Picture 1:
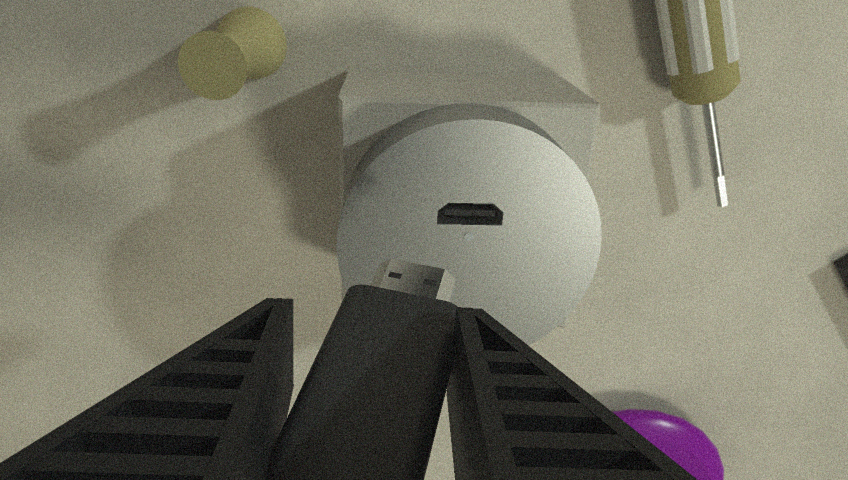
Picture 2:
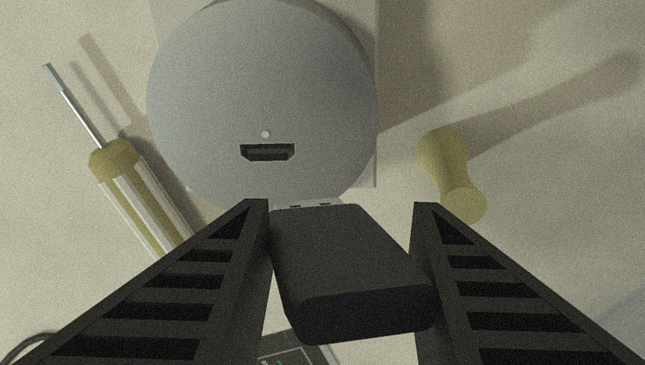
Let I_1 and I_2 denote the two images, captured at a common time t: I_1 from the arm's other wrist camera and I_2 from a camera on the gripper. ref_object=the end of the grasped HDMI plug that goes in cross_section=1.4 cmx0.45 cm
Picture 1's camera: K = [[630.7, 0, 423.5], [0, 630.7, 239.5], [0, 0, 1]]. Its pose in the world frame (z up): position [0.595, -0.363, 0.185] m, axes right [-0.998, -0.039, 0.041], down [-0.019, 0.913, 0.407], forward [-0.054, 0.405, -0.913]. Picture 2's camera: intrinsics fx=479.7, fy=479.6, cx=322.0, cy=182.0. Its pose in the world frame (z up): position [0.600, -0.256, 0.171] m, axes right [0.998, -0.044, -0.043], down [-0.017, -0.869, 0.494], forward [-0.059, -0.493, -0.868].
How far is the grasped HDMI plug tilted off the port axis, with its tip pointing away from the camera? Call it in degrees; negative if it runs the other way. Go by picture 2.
18.7

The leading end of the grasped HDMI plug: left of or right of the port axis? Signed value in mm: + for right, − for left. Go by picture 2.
12.1

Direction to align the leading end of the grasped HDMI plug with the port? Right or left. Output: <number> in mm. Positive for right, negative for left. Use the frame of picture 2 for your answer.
-12.1

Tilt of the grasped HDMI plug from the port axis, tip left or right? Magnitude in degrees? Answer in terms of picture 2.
Left, 10.0°

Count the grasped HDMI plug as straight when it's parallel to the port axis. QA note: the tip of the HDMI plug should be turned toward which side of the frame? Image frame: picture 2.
Right

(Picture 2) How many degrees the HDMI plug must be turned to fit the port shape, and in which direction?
2.4° counterclockwise

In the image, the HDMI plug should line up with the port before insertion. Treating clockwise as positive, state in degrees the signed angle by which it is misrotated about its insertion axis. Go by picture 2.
+2.4°

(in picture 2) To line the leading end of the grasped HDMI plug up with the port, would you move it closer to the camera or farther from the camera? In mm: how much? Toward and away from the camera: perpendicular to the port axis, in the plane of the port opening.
Farther, 3.5 mm

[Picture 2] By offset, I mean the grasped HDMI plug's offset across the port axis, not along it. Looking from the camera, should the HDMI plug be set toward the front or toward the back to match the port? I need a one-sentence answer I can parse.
It should be set toward the back.
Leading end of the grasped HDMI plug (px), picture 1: (417, 272)
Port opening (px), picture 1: (470, 214)
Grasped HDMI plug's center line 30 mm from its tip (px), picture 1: (368, 408)
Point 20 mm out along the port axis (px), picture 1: (481, 252)
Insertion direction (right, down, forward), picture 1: [-0.04, -0.41, 0.91]
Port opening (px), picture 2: (267, 152)
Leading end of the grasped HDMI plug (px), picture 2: (307, 209)
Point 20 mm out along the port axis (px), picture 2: (255, 190)
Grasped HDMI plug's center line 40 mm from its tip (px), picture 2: (357, 295)
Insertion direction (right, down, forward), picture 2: [0.04, -0.49, 0.87]
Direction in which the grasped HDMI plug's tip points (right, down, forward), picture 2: [-0.20, -0.23, 0.95]
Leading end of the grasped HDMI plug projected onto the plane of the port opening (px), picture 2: (314, 151)
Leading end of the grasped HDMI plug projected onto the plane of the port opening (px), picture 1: (413, 213)
